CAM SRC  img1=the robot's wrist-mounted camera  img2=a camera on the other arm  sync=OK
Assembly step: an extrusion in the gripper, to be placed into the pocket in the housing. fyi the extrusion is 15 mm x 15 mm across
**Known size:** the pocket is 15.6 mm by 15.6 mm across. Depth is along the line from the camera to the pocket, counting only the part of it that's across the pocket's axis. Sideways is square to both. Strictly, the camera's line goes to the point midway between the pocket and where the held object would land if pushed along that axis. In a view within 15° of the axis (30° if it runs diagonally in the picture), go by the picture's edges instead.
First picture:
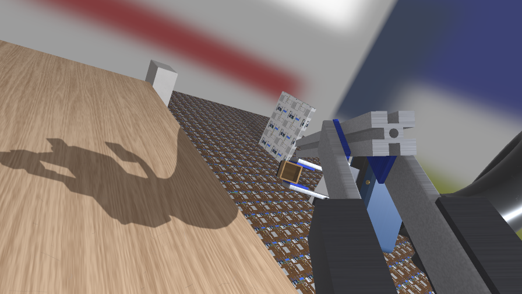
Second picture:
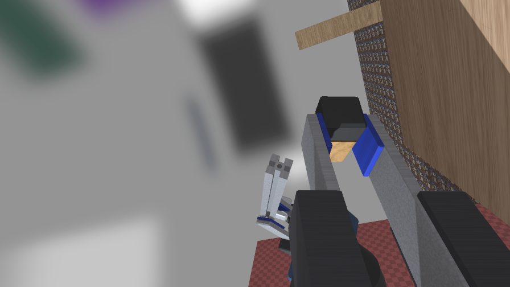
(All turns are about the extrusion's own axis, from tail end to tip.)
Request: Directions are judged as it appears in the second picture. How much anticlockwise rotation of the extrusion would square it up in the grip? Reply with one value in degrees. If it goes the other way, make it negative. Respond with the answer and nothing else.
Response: 0
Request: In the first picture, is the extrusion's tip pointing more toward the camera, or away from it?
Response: away
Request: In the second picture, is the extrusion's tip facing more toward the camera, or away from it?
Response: toward
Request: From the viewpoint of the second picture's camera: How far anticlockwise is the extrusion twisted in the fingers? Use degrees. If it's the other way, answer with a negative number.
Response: 0
